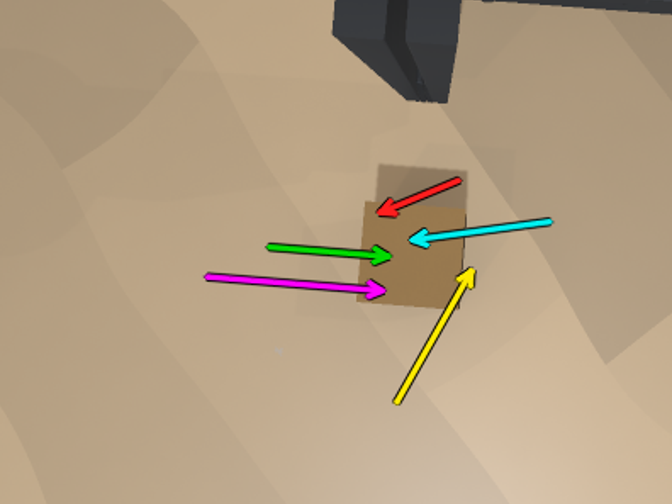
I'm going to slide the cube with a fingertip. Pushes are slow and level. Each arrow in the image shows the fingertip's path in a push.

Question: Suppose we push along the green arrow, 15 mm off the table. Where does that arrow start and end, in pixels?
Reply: From (269, 247) to (387, 256)

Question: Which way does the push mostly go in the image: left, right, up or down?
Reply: right

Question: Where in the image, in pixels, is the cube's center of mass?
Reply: (415, 258)

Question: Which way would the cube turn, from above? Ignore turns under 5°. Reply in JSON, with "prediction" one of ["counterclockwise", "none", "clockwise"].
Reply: {"prediction": "none"}
